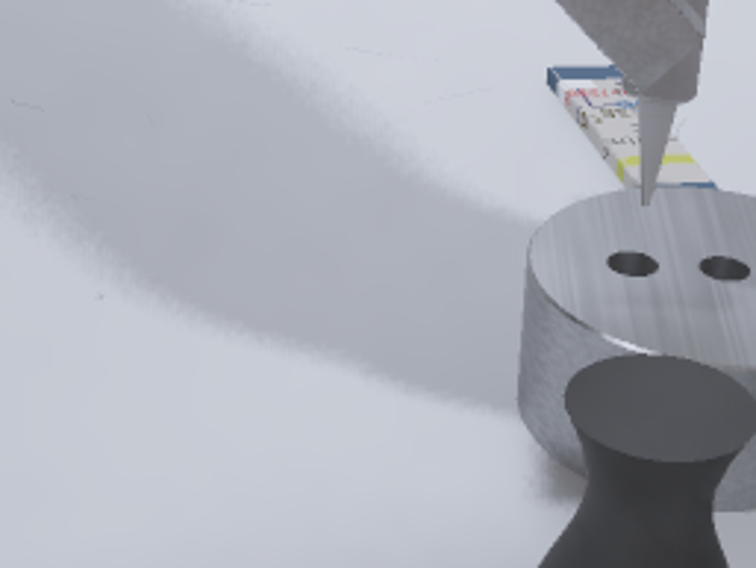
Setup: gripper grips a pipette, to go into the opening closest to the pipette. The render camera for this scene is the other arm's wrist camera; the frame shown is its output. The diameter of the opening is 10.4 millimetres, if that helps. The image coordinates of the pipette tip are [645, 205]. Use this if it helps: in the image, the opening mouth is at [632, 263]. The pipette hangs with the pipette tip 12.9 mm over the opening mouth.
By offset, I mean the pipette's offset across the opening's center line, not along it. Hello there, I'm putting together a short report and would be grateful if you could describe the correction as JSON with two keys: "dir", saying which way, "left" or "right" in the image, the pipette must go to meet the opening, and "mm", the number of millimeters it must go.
{"dir": "left", "mm": 1.1}
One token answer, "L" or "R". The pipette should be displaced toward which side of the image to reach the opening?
L
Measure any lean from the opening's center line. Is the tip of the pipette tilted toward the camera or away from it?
toward
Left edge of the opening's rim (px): [606, 260]
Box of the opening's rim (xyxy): [606, 251, 659, 276]
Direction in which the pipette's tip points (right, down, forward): [-0.12, 0.86, 0.50]
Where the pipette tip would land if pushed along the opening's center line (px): [638, 265]
